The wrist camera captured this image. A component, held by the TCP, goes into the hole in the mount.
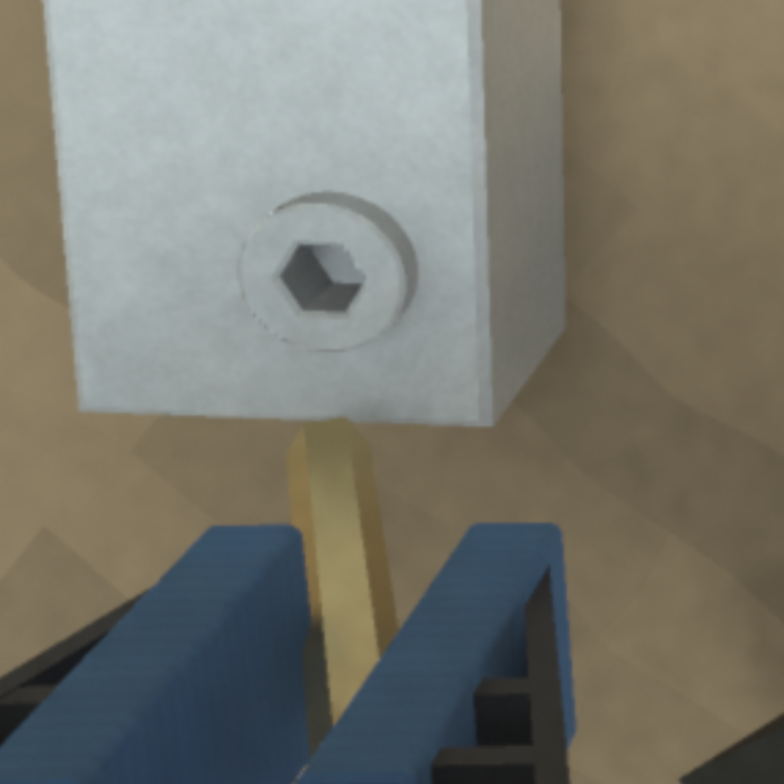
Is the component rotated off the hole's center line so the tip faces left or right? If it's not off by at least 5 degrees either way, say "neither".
left
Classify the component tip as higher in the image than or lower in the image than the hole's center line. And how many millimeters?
lower, 14 mm
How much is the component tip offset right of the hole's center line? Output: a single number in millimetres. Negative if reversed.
0
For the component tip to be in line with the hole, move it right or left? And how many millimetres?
0 mm
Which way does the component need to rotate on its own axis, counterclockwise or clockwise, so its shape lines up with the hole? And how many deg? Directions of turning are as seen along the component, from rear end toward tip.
clockwise, 3 degrees
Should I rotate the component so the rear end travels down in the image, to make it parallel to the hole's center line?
no
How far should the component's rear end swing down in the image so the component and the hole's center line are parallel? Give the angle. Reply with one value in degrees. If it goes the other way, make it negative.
-4
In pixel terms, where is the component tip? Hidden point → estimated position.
(327, 446)
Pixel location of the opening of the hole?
(320, 280)
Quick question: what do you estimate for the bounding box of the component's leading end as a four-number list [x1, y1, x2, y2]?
[288, 415, 366, 477]
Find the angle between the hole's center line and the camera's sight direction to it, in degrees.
28 degrees
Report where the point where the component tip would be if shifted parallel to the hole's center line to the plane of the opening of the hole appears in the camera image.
(346, 426)
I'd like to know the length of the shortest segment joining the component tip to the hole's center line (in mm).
14 mm
